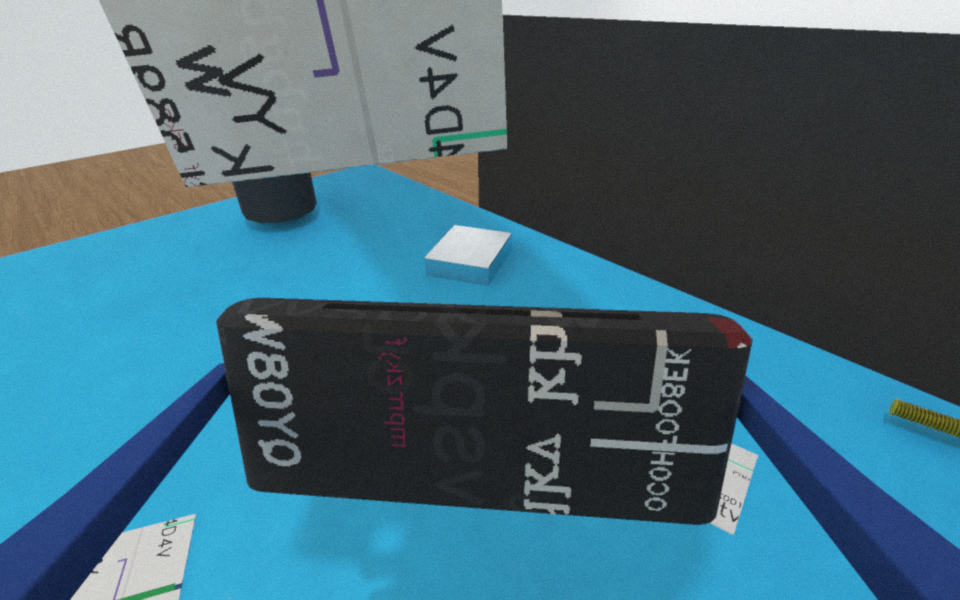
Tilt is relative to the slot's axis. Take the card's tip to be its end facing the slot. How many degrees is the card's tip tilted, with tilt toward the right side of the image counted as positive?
6°

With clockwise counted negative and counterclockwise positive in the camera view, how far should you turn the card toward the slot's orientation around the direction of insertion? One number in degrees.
-13°

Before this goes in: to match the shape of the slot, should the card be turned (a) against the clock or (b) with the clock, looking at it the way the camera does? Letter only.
b

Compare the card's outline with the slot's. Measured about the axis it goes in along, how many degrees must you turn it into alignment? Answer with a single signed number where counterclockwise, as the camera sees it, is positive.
-13 degrees

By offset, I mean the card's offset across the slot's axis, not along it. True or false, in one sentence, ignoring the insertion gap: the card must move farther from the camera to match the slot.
False, it must not move farther from the camera.

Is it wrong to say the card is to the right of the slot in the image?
Yes

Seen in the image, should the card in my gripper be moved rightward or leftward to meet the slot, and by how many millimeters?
Rightward, 21 mm

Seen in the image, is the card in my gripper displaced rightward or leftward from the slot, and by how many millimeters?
Leftward, 21 mm

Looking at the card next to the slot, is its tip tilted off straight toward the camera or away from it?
Its tip is tilted off away from the camera.

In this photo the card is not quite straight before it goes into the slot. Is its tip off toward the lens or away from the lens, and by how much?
Away from the lens, 18°

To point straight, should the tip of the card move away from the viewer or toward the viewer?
toward
